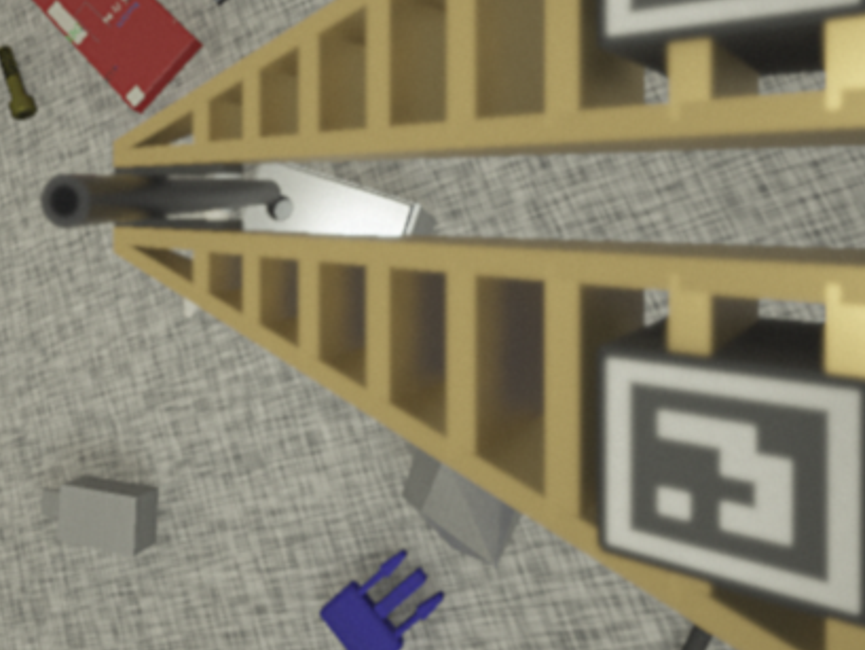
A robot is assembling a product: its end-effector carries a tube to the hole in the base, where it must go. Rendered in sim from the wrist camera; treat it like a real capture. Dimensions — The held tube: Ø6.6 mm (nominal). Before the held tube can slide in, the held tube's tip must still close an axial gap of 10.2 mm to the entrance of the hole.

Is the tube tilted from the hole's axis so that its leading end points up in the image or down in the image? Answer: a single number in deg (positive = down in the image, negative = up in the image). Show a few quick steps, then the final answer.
Leading end at (268, 191)
50 mm back along its center line: (216, 194)
If it were straight, that would be at (238, 172)
The difference has a component of 21.2 px down in the image
At about 5.02 px/mm, that's 21.2 / 5.02 = 4.2 mm
Its rear end leans asin(4.2 / 50) = 5° that way, so its leading end points up in the image
Answer: -5
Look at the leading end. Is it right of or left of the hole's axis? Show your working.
Leading end at (268, 191), hole at (278, 207)
Gap along the axis ≈ 10.2 mm
Pushed straight in, it lands at (272, 194)
Its miss has a component of 5.8 px left
Scale that way ≈ 3.71 px/mm
Offset = 5.8 / 3.71 = 1.6 mm
Answer: left
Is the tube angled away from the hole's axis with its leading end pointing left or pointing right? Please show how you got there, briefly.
Leading end at (268, 191)
50 mm back along its center line: (216, 194)
If it were straight, that would be at (238, 172)
The difference has a component of 22.5 px left
At about 5.0 px/mm, that's 22.5 / 5.0 = 4.5 mm
Its rear end leans asin(4.5 / 50) = 5° that way, so its leading end points right
Answer: right
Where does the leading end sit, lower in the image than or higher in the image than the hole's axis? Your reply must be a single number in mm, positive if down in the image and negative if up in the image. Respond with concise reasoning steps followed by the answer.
Leading end at (268, 191), hole at (278, 207)
Gap along the axis ≈ 10.2 mm
Pushed straight in, it lands at (272, 194)
Its miss has a component of 12.7 px up in the image
Scale that way ≈ 3.67 px/mm
Offset = 12.7 / 3.67 = 3.5 mm
Answer: -3.5
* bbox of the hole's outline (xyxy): [266, 194, 291, 219]
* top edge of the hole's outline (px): (278, 194)
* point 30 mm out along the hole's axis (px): (265, 199)
